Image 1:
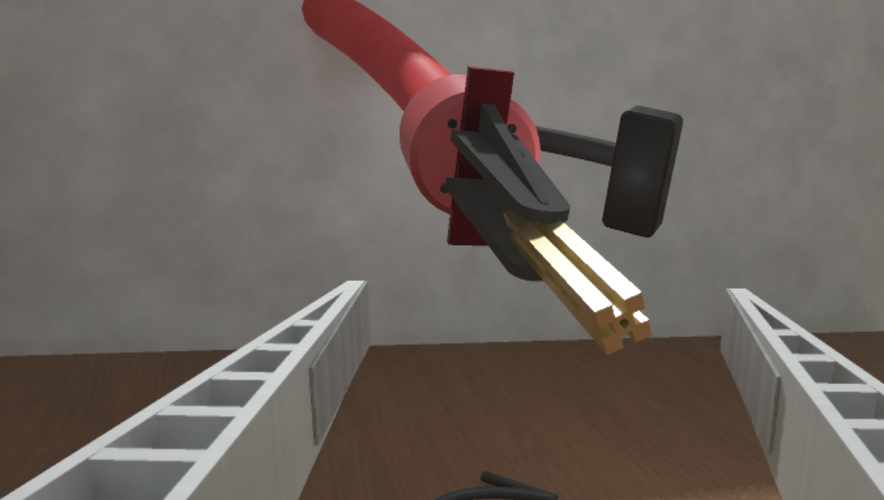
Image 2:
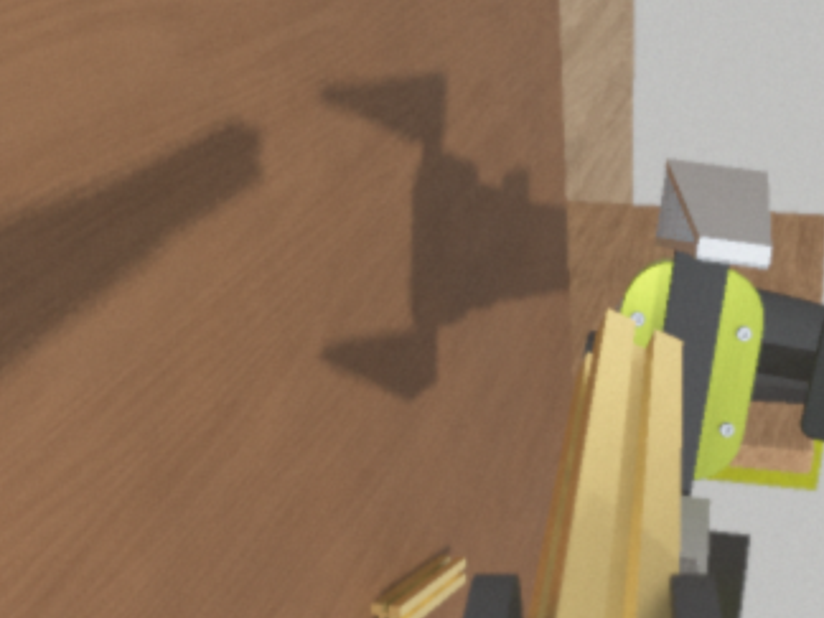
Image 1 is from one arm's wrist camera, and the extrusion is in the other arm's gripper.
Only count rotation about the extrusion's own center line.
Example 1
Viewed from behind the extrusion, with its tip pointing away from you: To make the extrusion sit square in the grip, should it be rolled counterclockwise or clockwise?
counterclockwise
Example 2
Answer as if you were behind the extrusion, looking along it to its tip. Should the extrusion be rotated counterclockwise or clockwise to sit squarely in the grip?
counterclockwise
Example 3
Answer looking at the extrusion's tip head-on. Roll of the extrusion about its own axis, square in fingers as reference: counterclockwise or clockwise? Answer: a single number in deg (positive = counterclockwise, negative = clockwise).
24
